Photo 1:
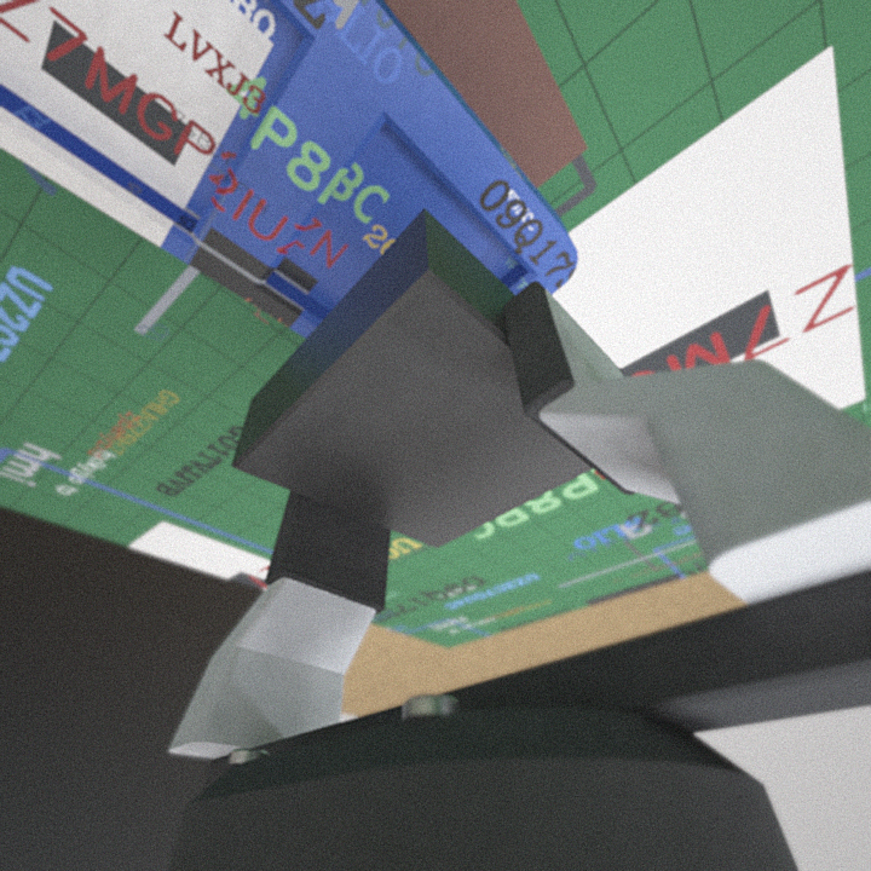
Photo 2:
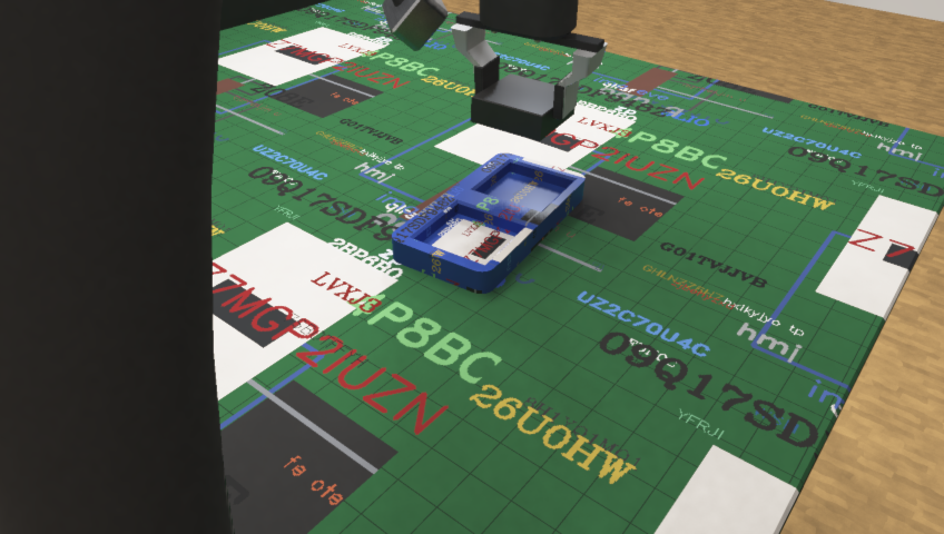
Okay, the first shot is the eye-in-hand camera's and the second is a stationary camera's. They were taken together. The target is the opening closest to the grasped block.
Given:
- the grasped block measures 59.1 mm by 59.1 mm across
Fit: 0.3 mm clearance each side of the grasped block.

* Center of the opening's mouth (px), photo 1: (397,280)
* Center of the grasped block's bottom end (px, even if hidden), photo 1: (430,388)
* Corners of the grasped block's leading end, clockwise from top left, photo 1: (424,212), (601,380), (433,484), (257,396)
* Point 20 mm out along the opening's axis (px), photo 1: (397,317)
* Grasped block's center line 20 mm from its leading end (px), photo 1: (434,456)
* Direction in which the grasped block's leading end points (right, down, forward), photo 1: [-0.05, -0.76, 0.65]
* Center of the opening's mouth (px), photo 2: (524,183)
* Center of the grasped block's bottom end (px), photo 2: (523,118)
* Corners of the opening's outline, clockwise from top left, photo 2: (473,188), (510,160), (574,178), (540,210)
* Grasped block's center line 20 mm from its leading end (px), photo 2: (525,94)
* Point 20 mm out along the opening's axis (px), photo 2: (526,161)
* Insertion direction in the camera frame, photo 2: [-0.02, 0.81, 0.58]
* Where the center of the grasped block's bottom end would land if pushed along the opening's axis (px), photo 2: (519,179)
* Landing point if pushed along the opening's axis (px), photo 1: (422,273)

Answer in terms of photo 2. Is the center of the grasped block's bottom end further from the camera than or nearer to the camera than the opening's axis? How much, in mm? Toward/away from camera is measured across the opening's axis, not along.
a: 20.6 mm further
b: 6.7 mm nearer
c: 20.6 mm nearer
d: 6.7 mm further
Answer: d

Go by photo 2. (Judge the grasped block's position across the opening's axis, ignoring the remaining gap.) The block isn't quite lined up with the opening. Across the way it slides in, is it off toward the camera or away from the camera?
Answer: away

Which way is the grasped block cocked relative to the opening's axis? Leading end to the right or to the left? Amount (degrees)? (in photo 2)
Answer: Left, 1°

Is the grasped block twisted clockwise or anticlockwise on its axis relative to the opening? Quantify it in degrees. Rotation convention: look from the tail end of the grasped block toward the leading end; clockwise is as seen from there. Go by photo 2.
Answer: 0°
